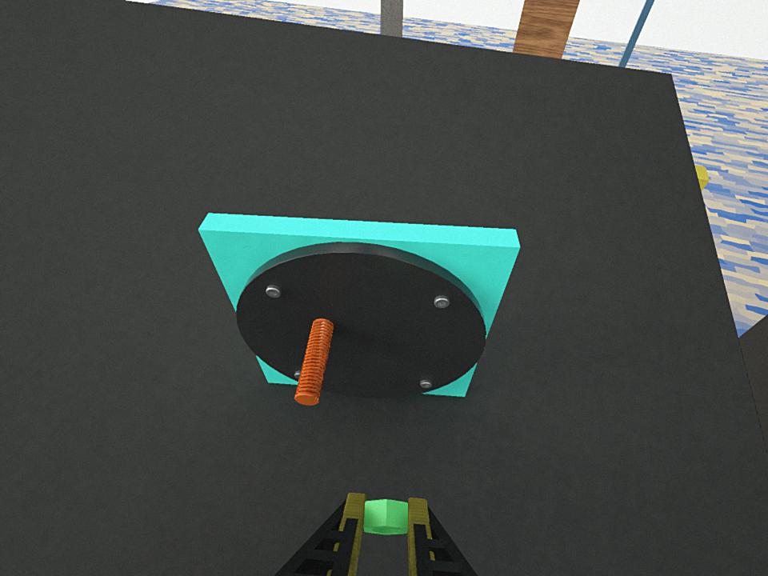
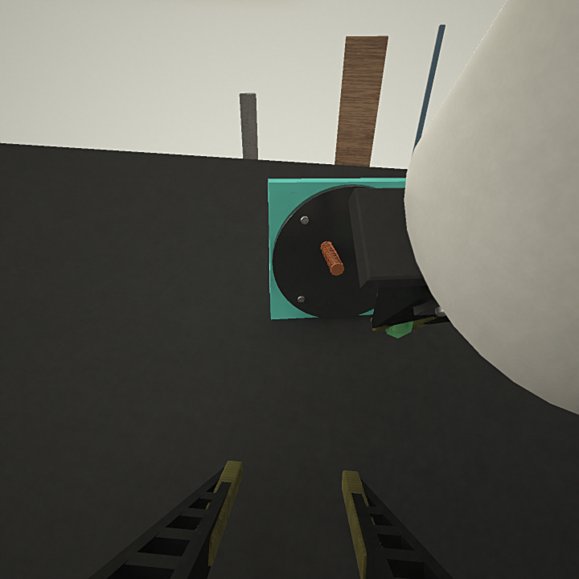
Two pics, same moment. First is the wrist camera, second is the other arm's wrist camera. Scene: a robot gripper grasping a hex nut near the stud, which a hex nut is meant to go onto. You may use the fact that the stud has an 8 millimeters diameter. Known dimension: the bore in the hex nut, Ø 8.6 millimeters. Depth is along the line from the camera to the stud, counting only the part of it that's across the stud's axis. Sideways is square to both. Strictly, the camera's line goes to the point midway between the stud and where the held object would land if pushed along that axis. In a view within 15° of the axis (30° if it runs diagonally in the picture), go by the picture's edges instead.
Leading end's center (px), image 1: [386, 504]
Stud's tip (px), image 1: [306, 400]
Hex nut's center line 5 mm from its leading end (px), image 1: [385, 523]
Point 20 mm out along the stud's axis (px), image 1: [291, 467]
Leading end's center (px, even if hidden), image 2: [395, 319]
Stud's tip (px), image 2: [337, 269]
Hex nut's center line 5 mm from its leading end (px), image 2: [399, 325]
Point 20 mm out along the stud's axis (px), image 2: [346, 289]
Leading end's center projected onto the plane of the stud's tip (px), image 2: [379, 294]
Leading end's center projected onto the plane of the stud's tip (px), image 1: [390, 428]
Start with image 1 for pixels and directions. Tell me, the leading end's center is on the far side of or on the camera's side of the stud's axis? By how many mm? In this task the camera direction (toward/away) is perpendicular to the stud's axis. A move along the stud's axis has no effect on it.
14 mm to the far side
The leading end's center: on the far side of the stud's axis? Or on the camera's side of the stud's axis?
Far side
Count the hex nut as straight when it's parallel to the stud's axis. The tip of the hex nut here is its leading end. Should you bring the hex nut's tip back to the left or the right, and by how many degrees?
The right, 3°
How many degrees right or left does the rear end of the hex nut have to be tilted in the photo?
3° left.
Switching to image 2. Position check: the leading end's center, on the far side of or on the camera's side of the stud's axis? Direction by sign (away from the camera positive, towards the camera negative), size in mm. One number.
29
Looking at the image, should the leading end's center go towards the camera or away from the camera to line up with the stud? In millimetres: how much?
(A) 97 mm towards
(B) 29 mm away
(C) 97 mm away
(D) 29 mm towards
D
